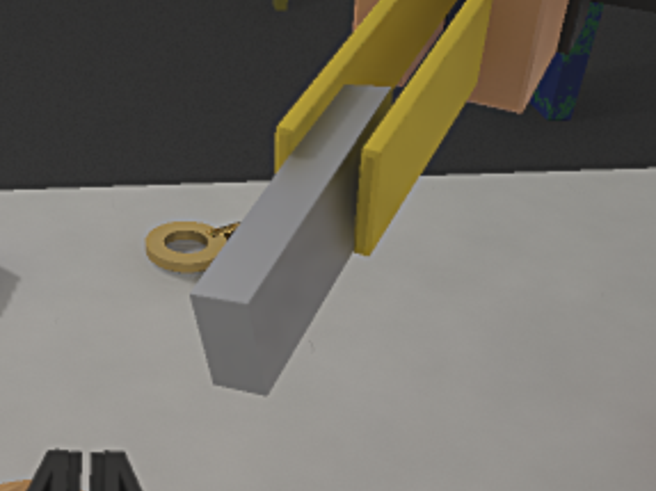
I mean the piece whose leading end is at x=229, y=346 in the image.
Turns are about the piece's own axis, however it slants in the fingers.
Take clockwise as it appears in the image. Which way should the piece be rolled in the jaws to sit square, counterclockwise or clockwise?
clockwise
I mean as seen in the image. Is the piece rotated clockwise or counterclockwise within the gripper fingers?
counterclockwise
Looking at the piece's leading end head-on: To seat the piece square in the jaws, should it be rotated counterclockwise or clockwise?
clockwise
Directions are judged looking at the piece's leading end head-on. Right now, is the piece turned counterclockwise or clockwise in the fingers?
counterclockwise
